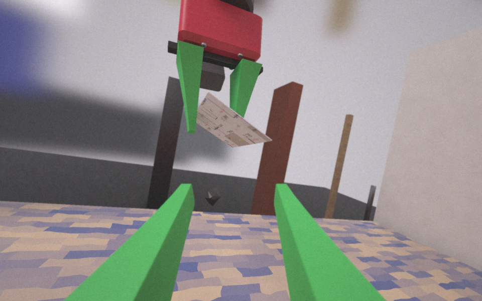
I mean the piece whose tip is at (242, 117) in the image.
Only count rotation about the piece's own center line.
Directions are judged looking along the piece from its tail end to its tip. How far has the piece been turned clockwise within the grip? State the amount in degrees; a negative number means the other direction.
-28
